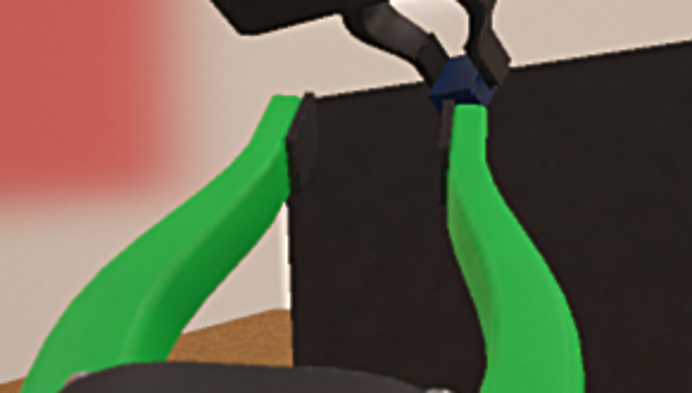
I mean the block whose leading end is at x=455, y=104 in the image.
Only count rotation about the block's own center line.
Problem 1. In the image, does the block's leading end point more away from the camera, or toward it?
Toward
